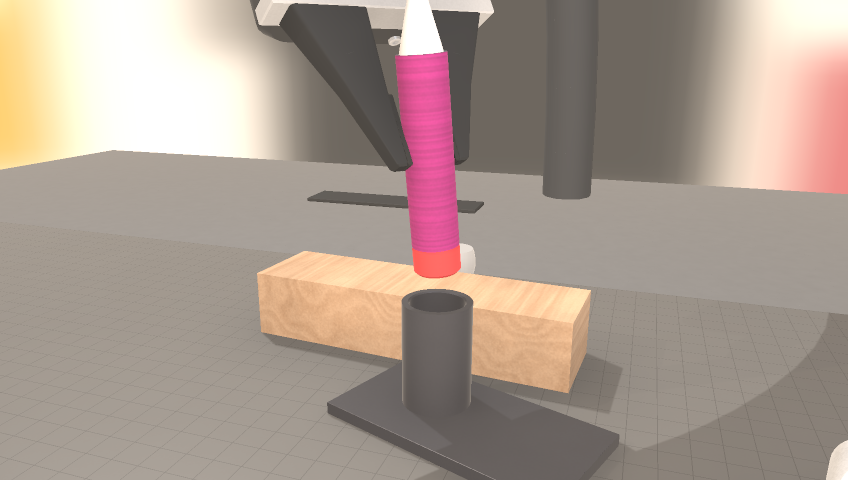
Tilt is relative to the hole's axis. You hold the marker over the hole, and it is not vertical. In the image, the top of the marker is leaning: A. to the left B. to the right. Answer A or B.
A
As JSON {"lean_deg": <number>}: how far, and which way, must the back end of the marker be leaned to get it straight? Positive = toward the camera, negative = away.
{"lean_deg": -3}
